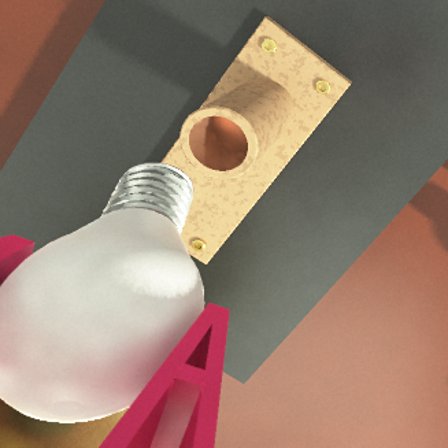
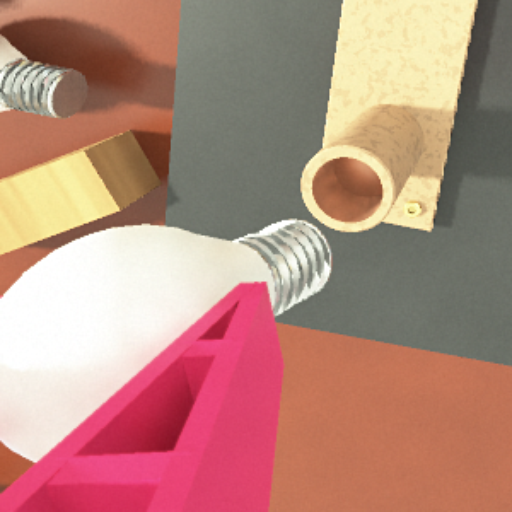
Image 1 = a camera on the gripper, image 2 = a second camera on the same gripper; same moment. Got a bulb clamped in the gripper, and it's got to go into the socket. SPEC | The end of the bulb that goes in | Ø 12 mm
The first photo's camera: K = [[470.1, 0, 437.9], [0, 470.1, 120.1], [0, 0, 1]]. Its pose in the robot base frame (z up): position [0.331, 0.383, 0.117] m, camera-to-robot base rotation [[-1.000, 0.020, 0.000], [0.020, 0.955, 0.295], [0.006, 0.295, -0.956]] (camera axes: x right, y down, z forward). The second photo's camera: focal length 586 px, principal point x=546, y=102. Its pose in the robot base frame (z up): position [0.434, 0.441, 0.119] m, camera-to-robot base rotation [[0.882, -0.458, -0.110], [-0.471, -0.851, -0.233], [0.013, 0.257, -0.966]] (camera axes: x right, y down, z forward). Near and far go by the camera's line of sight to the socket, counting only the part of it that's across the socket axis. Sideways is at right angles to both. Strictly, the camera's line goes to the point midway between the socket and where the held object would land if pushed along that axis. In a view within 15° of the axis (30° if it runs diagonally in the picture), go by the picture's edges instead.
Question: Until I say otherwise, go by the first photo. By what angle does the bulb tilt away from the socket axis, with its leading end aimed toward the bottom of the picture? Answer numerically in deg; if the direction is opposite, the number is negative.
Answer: -20
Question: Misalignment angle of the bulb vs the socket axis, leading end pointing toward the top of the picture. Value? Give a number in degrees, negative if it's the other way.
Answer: 20
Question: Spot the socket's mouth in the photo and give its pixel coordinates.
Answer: x=218, y=144
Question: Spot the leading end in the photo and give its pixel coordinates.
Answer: x=158, y=186
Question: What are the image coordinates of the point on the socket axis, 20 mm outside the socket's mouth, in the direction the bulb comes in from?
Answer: x=171, y=180
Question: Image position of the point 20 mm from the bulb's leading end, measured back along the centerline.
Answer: x=120, y=277
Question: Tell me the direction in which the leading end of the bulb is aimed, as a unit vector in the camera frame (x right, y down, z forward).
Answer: [-0.21, -0.55, 0.81]
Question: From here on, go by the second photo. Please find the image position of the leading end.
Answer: x=301, y=255
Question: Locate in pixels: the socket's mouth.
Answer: x=347, y=190
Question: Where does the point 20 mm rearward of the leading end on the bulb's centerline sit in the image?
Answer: x=183, y=313
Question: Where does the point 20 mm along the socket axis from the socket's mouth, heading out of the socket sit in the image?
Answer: x=307, y=242
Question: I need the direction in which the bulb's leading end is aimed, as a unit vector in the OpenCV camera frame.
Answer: [0.30, -0.09, 0.95]
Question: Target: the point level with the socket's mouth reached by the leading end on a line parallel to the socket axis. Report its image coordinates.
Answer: x=350, y=192
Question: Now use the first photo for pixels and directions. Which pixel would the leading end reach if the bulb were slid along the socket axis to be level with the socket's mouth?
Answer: x=216, y=141
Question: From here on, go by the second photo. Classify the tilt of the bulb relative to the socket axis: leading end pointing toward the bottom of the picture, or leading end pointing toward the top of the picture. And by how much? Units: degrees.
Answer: 9° down
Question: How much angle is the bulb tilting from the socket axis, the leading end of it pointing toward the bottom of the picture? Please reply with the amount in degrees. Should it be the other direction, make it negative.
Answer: 9
